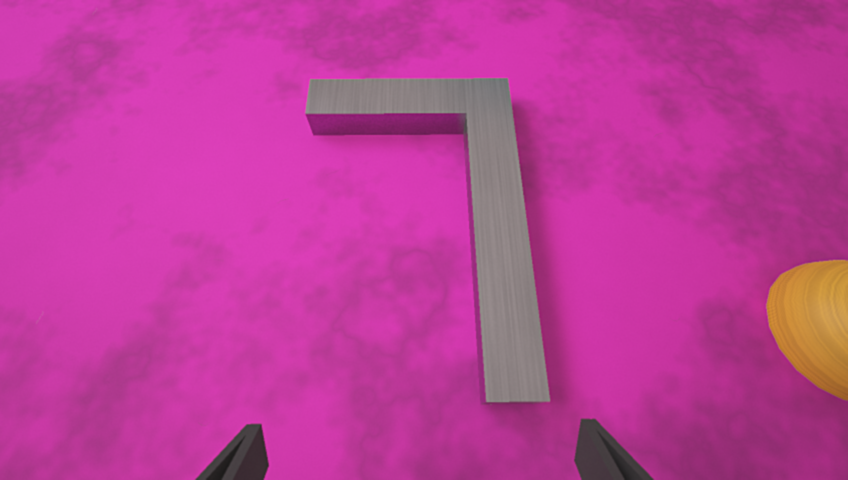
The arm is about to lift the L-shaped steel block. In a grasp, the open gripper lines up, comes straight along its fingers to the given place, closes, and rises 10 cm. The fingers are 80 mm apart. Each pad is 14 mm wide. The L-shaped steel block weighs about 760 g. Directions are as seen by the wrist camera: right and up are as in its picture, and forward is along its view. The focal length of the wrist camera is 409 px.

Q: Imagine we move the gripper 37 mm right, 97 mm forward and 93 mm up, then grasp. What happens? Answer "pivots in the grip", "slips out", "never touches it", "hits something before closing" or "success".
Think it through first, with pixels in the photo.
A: Open fingertips: (415, 156) and (578, 154)
Their height above the table: 13 mm
Way in: clear.
The fingers overlap it by 12 mm from their tips.
Width at the pads: 23 mm
Once gripped, the pads press on it head-on.
Weight: about 760 g
Center of mass: (456, 178)
The pads can hold that.
Answer: success
